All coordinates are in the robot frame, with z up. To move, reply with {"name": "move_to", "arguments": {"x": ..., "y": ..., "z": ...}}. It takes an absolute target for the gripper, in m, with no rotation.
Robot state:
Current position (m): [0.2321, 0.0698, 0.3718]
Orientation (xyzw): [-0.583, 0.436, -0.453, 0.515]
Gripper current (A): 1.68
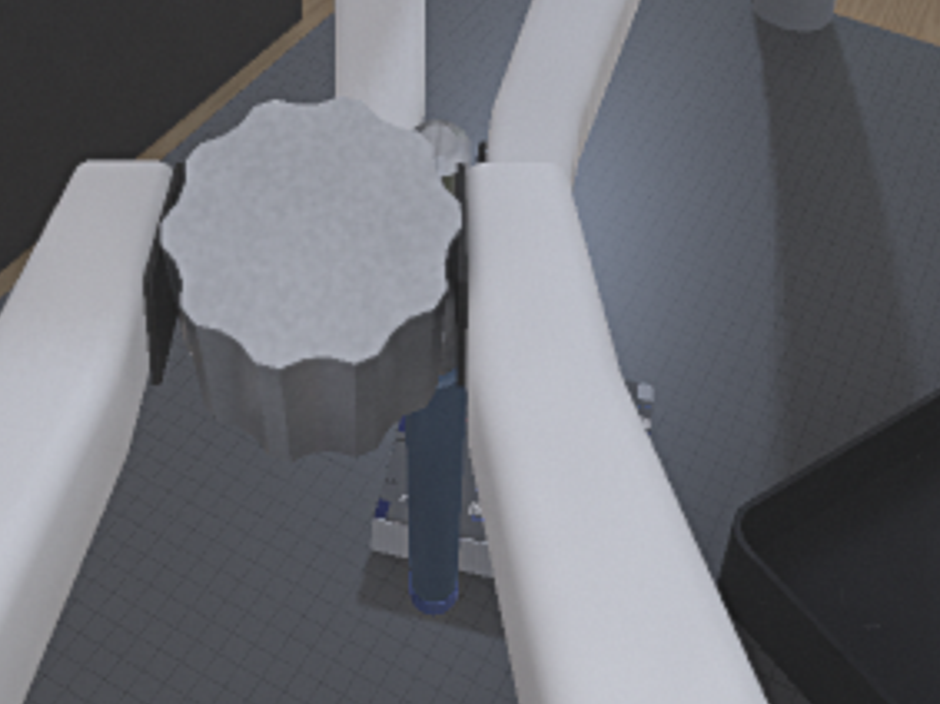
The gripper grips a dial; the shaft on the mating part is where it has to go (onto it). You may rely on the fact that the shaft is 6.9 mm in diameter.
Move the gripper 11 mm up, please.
{"name": "move_to", "arguments": {"x": 0.2321, "y": 0.0698, "z": 0.3828}}
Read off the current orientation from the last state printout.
[-0.583, 0.436, -0.453, 0.515]
